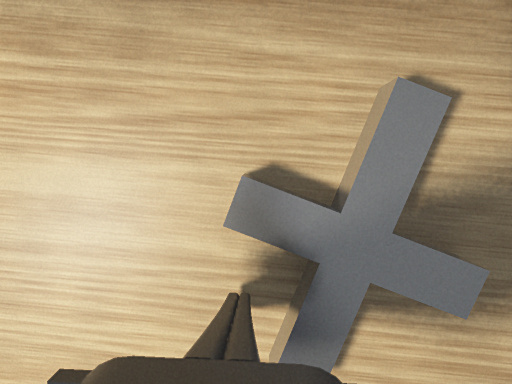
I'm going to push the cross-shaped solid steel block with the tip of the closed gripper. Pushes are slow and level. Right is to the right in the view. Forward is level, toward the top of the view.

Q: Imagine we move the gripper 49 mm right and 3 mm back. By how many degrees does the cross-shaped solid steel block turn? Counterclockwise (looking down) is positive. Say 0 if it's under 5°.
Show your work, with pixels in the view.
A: The push goes from (238, 304) to (342, 311).
In the view, it goes mostly right.
The center of mass is at (349, 242).
The push's line passes below the center of mass.
Pushing right, below the center of mass, turns it counterclockwise.
Answer: 22
